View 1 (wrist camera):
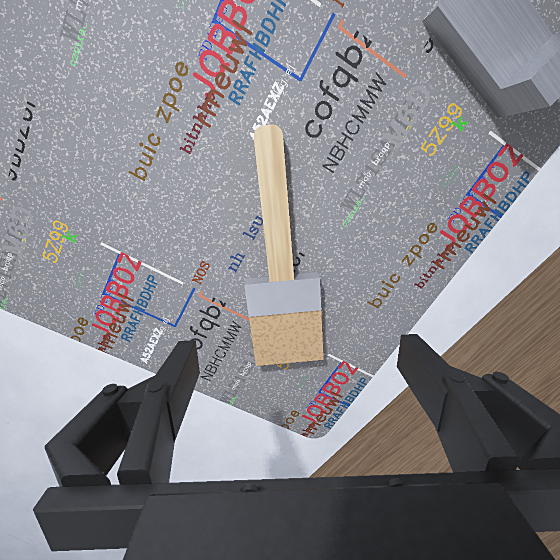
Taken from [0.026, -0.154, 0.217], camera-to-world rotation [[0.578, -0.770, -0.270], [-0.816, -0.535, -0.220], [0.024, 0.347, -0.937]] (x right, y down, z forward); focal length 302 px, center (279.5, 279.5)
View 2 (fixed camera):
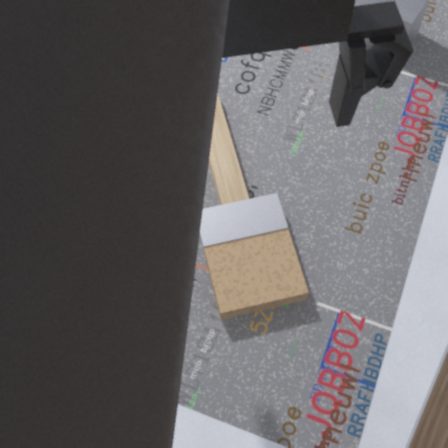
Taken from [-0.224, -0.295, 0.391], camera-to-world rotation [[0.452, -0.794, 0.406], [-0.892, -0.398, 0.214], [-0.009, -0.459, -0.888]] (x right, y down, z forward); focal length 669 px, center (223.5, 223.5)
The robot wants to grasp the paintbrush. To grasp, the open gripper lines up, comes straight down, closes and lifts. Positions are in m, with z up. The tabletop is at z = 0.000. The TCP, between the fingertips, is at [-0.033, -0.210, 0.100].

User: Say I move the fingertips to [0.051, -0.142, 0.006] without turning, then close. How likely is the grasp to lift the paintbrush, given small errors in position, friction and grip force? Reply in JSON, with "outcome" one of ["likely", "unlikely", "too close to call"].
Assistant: {"outcome": "too close to call"}

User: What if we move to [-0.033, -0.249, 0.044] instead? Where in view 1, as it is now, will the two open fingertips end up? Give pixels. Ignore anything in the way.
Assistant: [269, 336] and [409, 332]

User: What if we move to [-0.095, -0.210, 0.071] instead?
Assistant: [157, 401] and [309, 396]
